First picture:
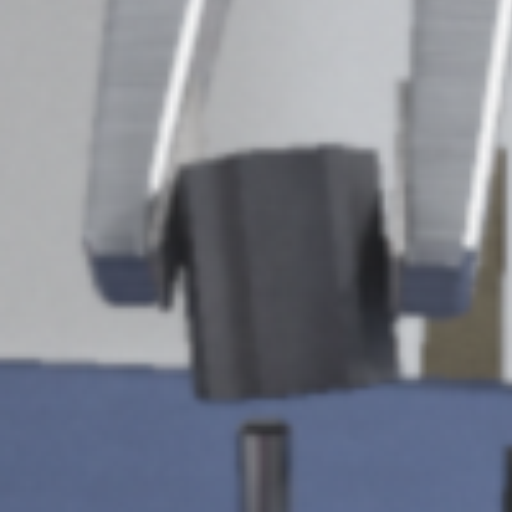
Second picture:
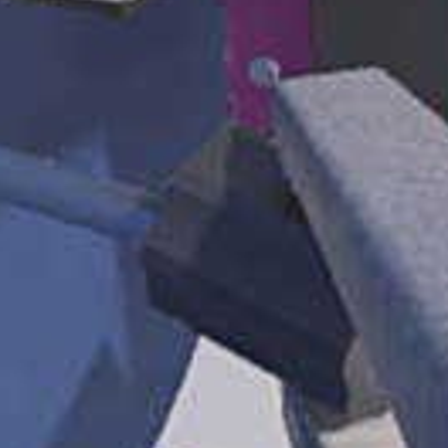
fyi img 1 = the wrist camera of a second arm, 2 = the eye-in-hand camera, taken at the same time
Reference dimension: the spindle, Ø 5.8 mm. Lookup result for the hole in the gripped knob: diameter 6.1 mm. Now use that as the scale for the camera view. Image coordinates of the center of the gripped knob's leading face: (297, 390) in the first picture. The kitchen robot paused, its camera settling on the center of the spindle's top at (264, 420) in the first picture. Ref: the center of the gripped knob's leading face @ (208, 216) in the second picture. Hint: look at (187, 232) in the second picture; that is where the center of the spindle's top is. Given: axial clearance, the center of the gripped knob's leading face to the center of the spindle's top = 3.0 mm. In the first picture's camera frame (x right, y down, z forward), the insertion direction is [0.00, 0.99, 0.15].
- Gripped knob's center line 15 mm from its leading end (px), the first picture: (282, 244)
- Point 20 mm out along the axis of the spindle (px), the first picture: (262, 223)
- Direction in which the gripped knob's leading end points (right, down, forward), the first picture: [0.10, 0.99, 0.03]
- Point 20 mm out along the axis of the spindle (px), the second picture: (371, 289)
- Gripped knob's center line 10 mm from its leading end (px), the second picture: (292, 258)
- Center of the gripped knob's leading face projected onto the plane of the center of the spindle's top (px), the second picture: (182, 208)
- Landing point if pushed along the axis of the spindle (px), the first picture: (297, 419)
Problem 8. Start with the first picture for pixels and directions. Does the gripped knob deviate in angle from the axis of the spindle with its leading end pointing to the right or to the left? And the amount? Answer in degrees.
Right, 5 degrees
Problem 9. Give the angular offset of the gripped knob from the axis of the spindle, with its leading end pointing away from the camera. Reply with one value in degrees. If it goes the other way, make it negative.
-7
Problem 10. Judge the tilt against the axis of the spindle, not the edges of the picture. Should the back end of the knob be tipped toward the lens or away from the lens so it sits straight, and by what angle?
Toward the lens, 7°
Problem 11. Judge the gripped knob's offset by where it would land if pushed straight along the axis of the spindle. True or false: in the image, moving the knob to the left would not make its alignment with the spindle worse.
True
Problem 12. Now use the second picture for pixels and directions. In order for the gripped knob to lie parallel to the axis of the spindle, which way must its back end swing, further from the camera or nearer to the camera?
Further
